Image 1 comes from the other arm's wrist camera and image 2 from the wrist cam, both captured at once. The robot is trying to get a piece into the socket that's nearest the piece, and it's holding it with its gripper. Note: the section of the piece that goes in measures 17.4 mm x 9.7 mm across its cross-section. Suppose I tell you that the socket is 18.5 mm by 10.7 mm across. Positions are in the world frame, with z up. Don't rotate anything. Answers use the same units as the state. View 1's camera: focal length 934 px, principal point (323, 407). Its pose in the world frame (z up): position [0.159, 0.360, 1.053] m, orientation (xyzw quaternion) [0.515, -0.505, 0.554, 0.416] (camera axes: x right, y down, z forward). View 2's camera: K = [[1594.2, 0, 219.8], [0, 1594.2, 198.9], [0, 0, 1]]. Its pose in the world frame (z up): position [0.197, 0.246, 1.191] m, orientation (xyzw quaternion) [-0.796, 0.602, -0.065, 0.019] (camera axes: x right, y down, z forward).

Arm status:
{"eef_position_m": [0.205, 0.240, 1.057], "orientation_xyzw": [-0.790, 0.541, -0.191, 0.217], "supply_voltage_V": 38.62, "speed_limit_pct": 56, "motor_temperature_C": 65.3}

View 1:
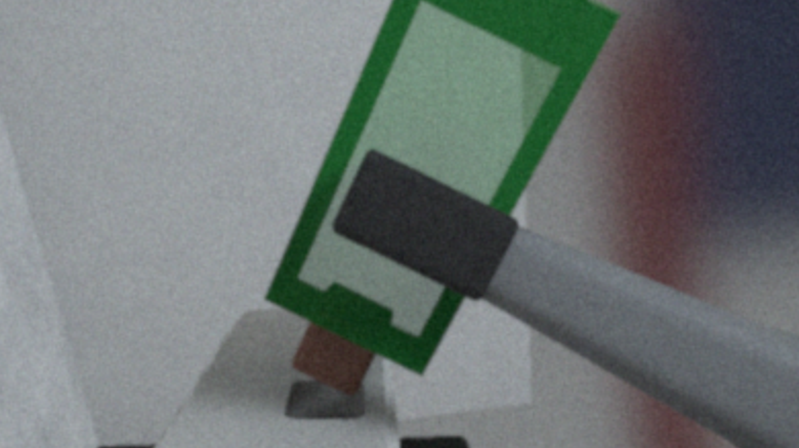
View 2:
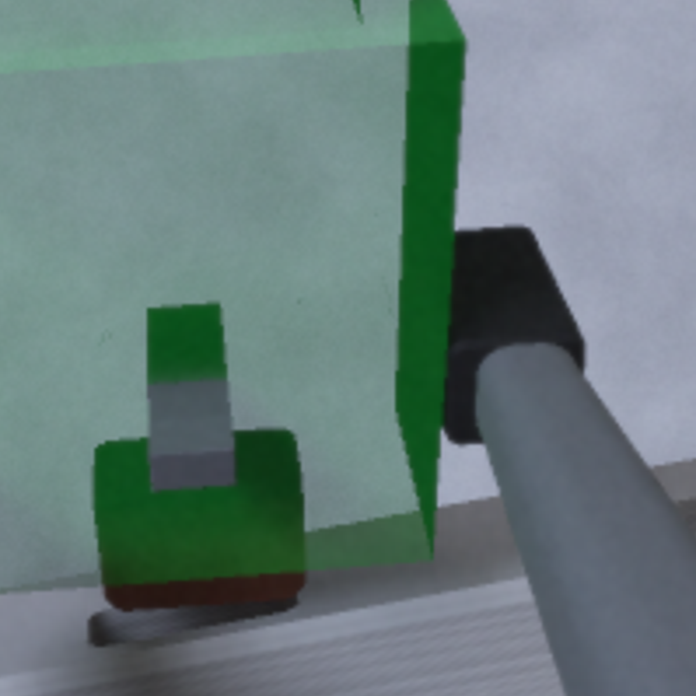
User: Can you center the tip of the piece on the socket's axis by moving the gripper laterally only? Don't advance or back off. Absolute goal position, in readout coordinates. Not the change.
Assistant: [0.204, 0.242, 1.057]
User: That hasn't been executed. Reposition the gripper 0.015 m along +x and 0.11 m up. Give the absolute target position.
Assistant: [0.220, 0.240, 1.167]
